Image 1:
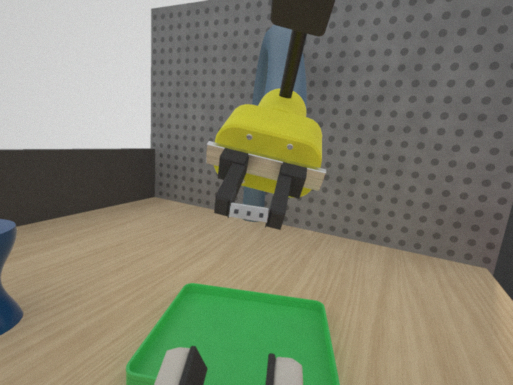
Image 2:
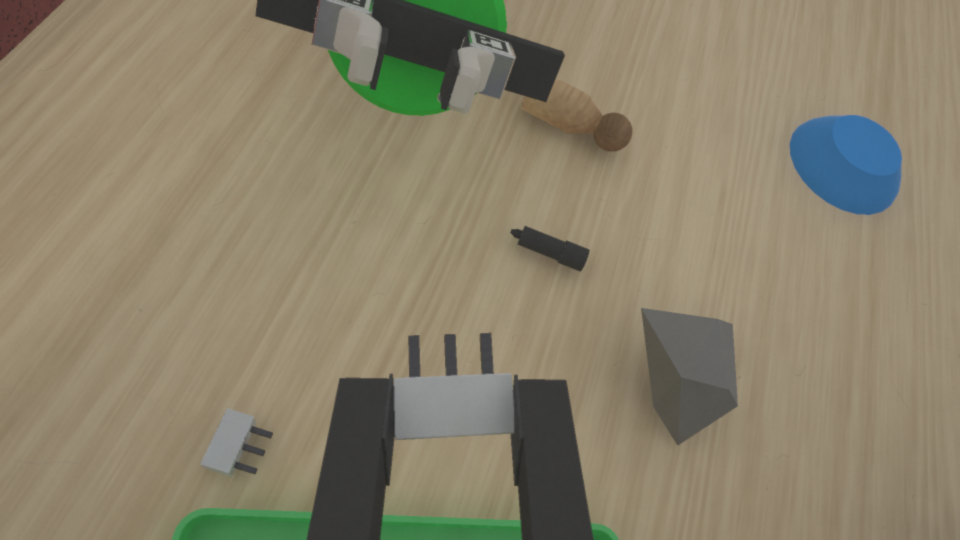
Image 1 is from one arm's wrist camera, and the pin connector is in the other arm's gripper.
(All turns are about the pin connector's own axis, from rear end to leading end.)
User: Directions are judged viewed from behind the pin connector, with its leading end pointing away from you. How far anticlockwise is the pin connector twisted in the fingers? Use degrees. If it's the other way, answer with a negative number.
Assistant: -5.4
